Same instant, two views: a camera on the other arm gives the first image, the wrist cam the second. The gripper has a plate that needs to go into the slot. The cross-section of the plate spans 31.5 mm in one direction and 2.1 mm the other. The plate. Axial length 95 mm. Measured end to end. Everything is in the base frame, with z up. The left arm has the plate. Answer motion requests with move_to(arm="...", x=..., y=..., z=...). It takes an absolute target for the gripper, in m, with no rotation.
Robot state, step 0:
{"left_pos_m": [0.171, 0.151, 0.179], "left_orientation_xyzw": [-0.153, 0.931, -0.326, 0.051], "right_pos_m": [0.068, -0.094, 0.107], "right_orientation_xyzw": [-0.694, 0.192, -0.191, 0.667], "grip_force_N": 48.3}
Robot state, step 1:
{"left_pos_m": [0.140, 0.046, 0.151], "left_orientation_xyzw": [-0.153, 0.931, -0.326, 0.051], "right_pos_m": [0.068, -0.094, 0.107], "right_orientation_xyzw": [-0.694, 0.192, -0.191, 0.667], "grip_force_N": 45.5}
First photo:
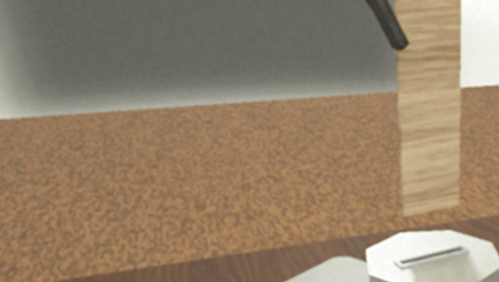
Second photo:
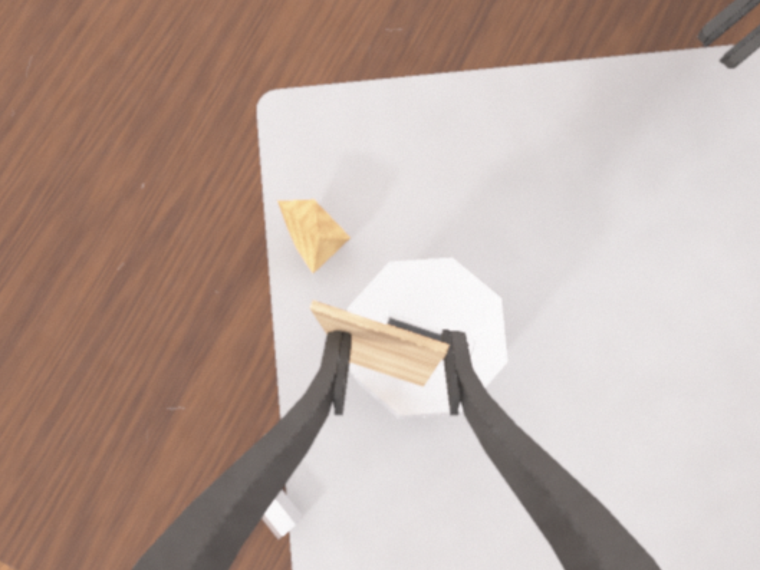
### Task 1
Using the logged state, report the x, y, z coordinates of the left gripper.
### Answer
[0.140, 0.046, 0.151]
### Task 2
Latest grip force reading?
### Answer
45.5 N
